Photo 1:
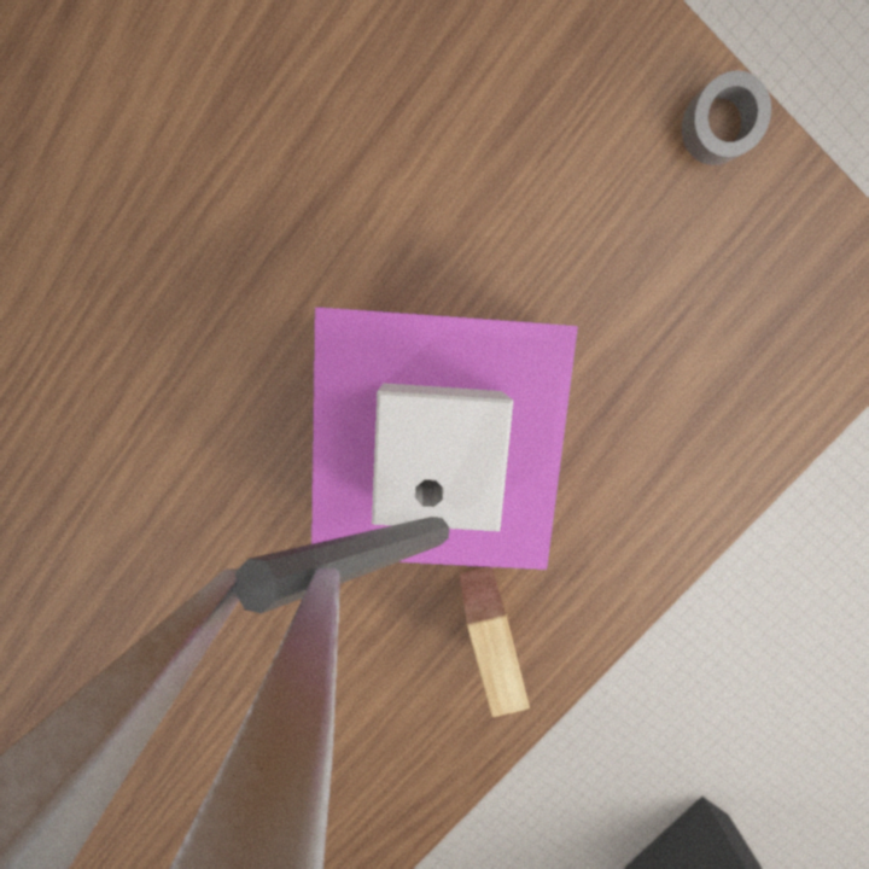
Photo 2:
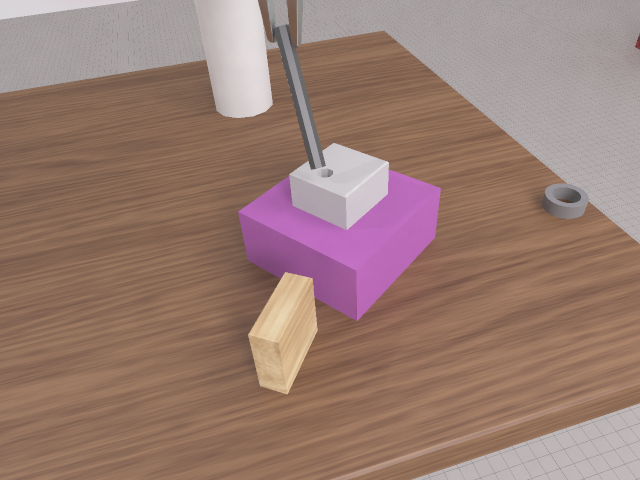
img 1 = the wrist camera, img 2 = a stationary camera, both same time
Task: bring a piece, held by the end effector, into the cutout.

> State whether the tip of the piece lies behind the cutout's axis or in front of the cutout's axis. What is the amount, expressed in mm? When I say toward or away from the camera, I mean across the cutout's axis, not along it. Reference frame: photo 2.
in front, 9.7 mm
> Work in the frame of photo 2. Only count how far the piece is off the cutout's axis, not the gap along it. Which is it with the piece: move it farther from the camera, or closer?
Move it farther from the camera, 9.7 mm.
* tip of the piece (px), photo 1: (436, 530)
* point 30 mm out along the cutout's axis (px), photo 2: (322, 133)
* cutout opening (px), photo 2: (325, 173)
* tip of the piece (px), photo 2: (318, 167)
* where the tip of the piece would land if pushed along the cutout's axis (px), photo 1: (435, 519)
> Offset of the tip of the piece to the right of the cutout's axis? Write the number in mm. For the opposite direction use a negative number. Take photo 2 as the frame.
-4.4
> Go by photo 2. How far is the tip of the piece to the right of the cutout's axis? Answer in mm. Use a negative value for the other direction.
-4.4
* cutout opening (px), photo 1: (429, 493)
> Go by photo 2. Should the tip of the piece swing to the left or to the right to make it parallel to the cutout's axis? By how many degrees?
left, 11°
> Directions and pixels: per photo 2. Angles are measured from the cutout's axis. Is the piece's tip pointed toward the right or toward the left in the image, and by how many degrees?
Toward the right, 11°
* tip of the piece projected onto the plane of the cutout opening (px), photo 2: (319, 181)
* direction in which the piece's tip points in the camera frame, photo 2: [0.25, 0.94, 0.24]
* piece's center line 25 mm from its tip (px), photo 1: (404, 540)
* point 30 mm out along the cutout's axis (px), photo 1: (430, 523)
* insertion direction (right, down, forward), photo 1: [-0.03, -0.22, 0.97]
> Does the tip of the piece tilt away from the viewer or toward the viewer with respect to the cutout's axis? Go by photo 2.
toward
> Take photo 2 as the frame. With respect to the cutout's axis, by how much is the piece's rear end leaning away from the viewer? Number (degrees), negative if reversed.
+27
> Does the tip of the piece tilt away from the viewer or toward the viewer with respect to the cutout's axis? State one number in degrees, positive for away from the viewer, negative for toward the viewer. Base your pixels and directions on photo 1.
+16
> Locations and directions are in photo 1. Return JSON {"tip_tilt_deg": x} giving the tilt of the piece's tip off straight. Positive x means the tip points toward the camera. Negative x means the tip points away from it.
{"tip_tilt_deg": -16}
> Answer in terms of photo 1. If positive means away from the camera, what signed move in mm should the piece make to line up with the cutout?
-10.4 mm
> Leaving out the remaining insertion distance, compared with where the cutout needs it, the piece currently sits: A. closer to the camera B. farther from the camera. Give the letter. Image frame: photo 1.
B
